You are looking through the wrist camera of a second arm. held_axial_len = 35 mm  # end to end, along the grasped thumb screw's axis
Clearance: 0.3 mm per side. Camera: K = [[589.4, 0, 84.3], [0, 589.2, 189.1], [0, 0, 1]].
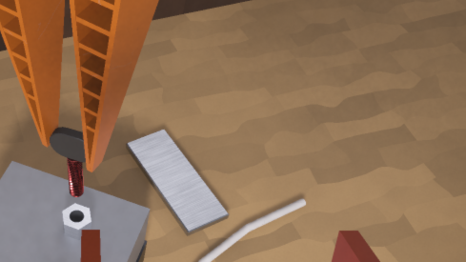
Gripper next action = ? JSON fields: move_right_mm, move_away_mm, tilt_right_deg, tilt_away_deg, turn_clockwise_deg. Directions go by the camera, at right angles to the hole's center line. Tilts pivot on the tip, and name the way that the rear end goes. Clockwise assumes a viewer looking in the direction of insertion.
{"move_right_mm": 0.0, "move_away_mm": 0.2, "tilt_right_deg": 2, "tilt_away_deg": -1, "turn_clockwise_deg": 0}
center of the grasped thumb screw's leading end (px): [76, 191]
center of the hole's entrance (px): [76, 216]
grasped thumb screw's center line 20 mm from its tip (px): [74, 160]
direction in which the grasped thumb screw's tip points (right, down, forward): [0.03, 0.60, 0.80]
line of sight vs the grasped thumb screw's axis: 37°
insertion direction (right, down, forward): [-0.01, 0.58, 0.81]
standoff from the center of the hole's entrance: 18.5 mm
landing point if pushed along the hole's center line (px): [76, 216]
